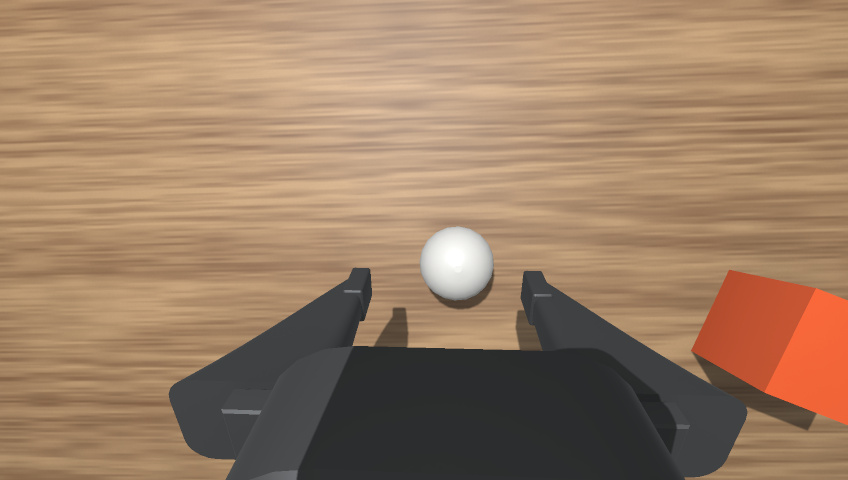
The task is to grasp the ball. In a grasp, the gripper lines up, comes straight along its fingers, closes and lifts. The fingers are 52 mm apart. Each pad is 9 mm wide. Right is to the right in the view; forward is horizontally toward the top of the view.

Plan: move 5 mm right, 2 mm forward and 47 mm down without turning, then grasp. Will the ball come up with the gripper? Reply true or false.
true
